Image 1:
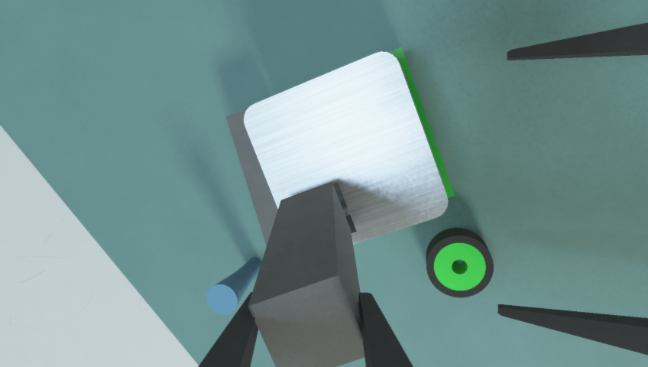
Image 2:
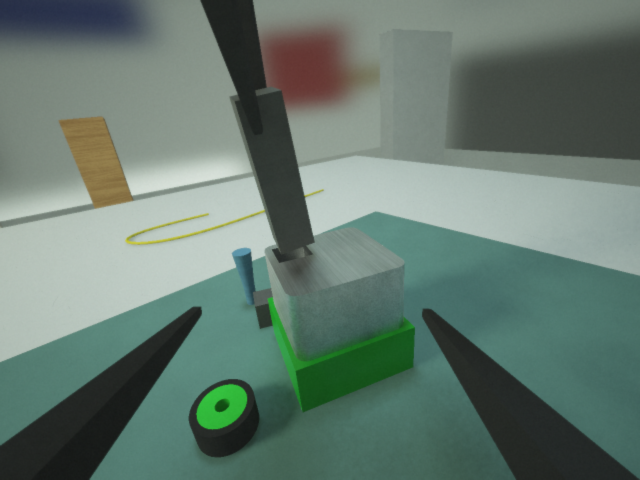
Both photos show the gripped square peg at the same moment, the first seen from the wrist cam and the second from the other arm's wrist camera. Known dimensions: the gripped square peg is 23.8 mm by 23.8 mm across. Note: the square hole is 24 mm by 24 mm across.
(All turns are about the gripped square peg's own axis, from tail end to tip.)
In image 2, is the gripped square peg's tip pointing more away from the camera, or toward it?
away
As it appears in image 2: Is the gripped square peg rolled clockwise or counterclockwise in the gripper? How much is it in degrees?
21° counterclockwise
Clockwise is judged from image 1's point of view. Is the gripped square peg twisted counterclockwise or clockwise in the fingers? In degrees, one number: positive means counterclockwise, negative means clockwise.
21
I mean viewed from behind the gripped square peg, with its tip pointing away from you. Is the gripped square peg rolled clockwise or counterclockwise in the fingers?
counterclockwise
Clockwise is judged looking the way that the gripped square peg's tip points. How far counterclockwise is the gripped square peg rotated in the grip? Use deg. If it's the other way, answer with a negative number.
21
